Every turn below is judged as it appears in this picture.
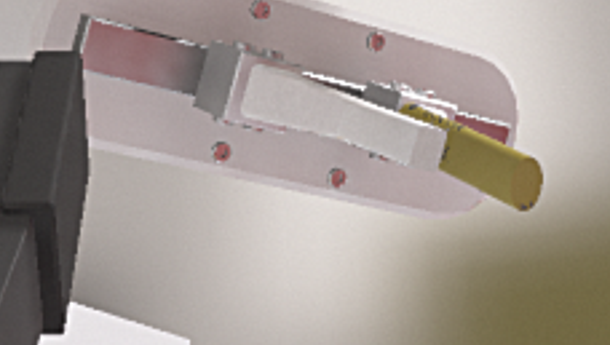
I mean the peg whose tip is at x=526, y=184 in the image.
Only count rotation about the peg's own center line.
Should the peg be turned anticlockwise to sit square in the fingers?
no
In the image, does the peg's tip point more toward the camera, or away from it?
toward
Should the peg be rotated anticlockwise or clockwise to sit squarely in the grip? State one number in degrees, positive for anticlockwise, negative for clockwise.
-17
